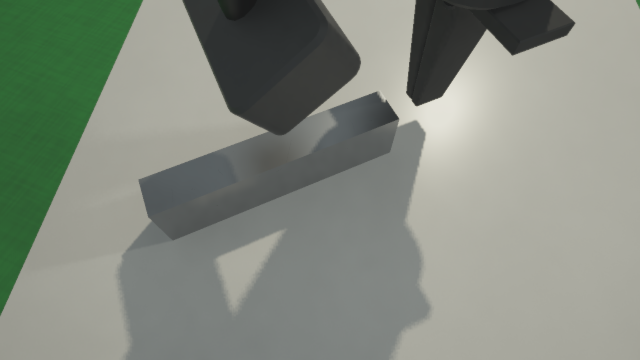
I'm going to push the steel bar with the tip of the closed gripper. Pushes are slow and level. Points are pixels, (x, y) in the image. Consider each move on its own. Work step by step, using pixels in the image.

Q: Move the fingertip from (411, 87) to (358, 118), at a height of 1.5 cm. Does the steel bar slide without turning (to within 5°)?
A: Center of mass: (277, 164)
The line of the push goes through the center of mass.
That leaves almost no lever to turn it.
Answer: Yes.

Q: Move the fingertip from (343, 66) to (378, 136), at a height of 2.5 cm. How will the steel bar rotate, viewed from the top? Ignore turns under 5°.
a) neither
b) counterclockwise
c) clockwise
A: Center of mass: (277, 164)
Looking along the push, its line passes 5.0 cm left of the center of mass.
Pushing on the left turns it clockwise.
Answer: c

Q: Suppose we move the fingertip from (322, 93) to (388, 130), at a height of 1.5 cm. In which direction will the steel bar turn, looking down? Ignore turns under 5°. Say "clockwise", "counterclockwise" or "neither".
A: Center of mass: (277, 164)
Looking along the push, its line passes 4.9 cm left of the center of mass.
Pushing on the left turns it clockwise.
Answer: clockwise

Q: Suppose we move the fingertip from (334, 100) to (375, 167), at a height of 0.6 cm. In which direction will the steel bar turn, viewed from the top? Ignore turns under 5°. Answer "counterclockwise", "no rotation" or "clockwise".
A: Center of mass: (277, 164)
Looking along the push, its line passes 4.6 cm left of the center of mass.
Pushing on the left turns it clockwise.
Answer: clockwise

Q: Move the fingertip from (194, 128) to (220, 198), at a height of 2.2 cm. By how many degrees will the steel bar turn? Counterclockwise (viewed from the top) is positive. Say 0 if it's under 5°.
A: Center of mass: (277, 164)
Looking along the push, its line passes 3.1 cm right of the center of mass.
Pushing on the right turns it counterclockwise.
Answer: 23
